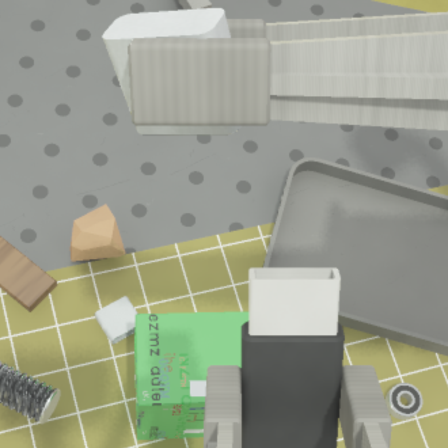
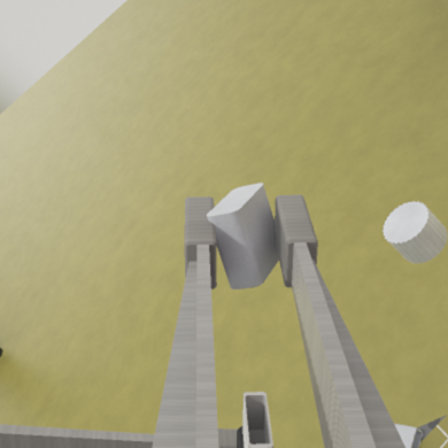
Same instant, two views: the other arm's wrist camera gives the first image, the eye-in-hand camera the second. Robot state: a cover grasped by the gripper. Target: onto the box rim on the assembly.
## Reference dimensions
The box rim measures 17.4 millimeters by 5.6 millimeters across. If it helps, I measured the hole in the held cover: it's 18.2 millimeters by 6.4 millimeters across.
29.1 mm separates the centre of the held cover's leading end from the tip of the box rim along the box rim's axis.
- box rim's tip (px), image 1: (294, 273)
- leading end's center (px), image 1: (193, 121)
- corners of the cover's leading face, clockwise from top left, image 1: (153, 109), (253, 107), (237, 135), (133, 136)
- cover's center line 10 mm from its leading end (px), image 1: (177, 71)
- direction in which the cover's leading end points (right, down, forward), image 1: [0.23, 0.69, 0.69]
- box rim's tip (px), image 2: (257, 418)
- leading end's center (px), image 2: (258, 270)
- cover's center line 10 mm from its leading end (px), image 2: (246, 232)
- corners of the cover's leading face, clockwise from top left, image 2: (255, 255), (286, 250), (261, 286), (228, 291)
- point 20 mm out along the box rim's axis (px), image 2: (259, 351)
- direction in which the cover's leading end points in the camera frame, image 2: [0.31, 0.93, 0.19]
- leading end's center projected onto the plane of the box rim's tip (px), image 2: (256, 363)
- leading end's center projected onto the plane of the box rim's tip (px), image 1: (196, 271)
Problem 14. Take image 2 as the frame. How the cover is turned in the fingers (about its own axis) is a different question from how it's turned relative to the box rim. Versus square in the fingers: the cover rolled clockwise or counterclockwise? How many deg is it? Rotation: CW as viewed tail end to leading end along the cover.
clockwise, 24°
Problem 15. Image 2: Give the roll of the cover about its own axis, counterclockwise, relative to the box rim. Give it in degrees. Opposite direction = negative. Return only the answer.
-22
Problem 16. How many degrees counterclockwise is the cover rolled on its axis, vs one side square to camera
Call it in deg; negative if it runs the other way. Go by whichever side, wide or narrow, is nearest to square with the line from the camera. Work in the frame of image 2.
-26
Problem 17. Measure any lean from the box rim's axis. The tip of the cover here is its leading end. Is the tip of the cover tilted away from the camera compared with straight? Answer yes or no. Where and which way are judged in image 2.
no
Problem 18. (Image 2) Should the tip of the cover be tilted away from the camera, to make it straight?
Yes
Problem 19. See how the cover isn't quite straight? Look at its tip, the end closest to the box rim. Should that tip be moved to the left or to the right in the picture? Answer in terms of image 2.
Left
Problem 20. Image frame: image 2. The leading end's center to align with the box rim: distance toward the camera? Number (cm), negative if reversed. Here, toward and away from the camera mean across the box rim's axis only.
1.9
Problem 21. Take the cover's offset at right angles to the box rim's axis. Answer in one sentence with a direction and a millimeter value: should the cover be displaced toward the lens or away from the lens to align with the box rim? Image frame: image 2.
It should be displaced 19 mm toward the lens.
